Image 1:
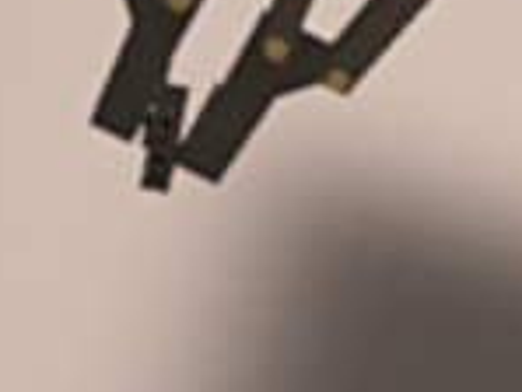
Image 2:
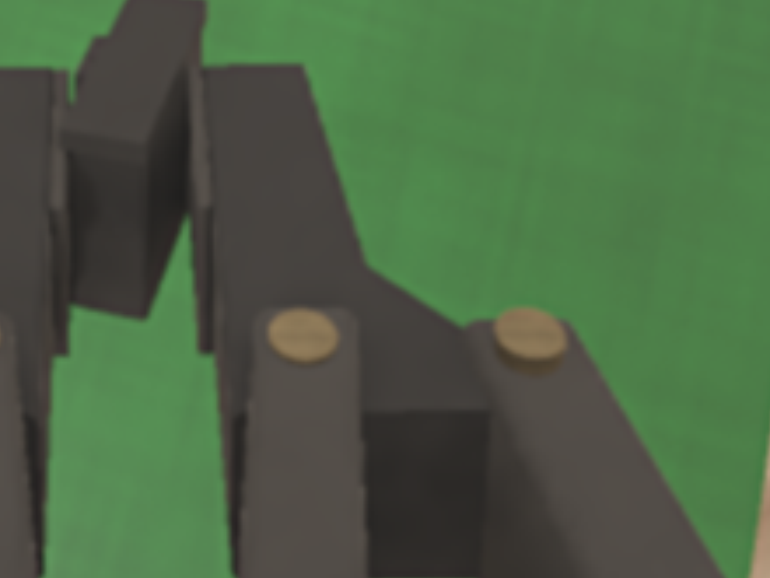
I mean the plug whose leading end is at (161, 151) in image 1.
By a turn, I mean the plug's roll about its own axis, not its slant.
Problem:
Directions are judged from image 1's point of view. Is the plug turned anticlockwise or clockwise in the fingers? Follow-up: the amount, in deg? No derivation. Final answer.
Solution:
Anticlockwise, 17 deg
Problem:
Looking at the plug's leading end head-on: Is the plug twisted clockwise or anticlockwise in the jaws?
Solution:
Anticlockwise
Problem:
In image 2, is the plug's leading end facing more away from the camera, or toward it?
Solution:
Away
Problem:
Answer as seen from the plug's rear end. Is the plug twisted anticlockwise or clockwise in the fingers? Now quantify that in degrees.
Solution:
Clockwise, 17 deg
